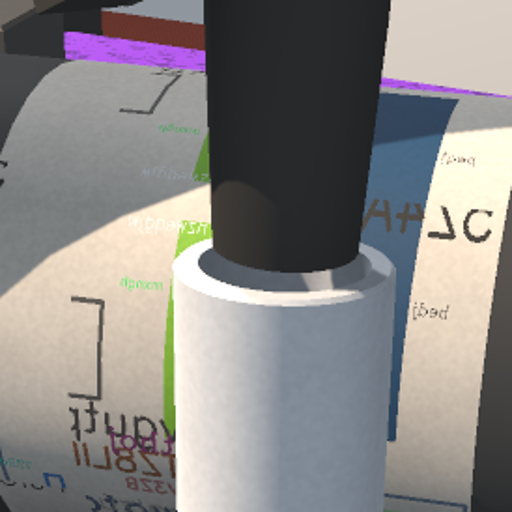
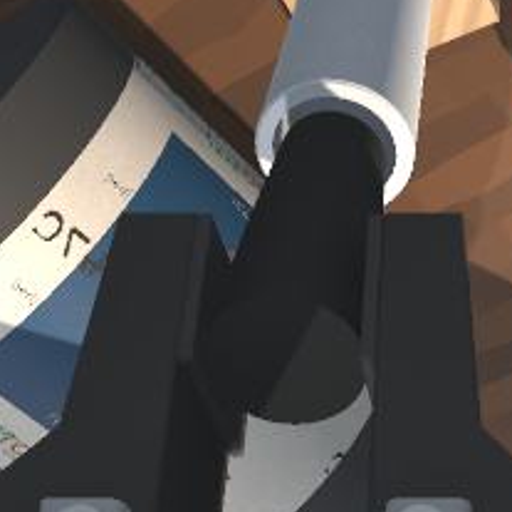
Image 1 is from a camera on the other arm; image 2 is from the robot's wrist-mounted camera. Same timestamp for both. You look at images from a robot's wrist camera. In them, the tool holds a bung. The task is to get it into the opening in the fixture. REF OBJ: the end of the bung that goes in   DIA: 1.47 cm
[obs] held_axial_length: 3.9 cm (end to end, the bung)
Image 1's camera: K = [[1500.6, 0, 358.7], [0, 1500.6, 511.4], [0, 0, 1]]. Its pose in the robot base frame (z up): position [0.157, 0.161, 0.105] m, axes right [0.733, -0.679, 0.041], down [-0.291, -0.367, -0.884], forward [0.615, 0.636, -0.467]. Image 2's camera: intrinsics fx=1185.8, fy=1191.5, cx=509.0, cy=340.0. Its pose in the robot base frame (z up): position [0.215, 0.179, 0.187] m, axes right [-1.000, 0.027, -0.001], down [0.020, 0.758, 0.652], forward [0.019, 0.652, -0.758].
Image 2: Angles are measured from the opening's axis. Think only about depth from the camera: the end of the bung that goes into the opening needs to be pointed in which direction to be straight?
Toward the camera
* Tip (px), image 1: (285, 246)
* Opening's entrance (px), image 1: (285, 263)
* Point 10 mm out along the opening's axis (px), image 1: (287, 147)
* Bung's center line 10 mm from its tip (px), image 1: (291, 130)
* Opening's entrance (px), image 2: (334, 152)
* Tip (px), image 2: (333, 158)
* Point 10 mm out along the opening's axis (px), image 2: (324, 198)
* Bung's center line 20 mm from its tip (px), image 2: (311, 251)
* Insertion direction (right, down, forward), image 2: [0.00, -0.65, 0.76]
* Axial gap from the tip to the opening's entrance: 2 mm
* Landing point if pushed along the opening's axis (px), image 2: (334, 151)
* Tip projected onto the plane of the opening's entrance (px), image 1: (285, 263)
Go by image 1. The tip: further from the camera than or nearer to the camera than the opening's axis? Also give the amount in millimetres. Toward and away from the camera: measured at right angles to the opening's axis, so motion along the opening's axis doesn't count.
0 mm
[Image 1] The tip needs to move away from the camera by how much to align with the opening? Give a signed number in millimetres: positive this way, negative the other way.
0
